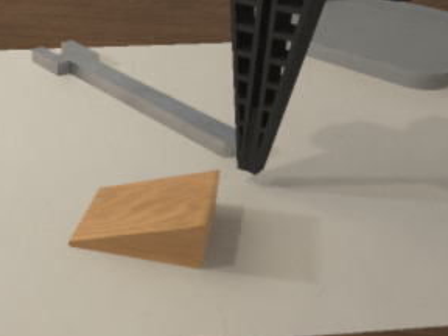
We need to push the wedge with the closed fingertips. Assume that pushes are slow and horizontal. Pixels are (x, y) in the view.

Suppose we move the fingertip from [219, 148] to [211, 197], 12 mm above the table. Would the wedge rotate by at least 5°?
Yes
